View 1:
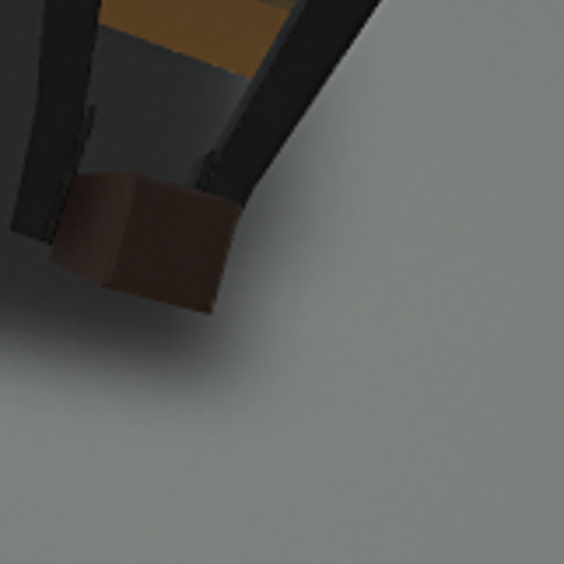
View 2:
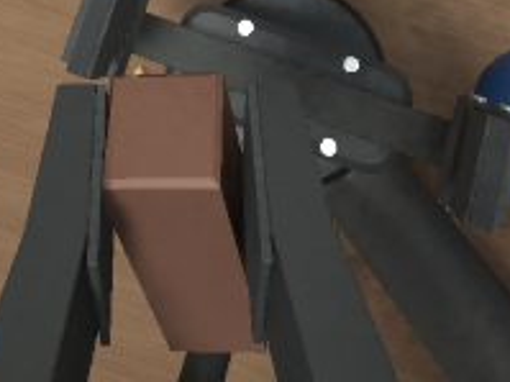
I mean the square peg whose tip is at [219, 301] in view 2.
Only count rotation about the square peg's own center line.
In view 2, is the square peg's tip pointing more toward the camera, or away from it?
Away
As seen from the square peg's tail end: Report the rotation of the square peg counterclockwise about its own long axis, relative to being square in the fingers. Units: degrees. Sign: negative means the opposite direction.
-4.5
